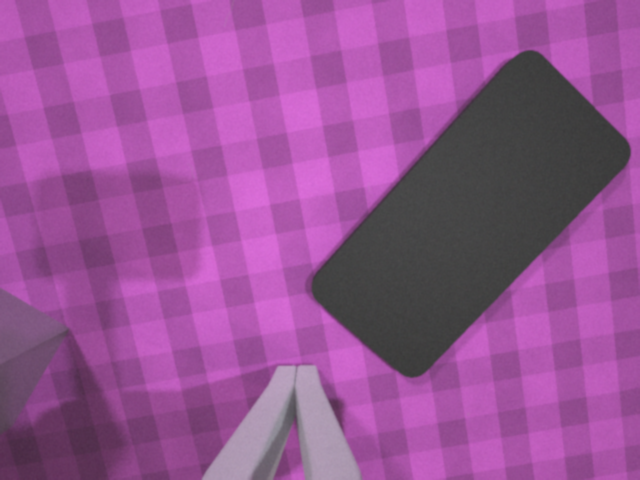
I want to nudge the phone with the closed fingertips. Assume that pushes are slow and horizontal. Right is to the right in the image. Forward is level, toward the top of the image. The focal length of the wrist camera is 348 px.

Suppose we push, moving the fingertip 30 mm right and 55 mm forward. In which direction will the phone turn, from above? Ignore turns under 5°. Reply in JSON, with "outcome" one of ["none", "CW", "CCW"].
{"outcome": "CW"}
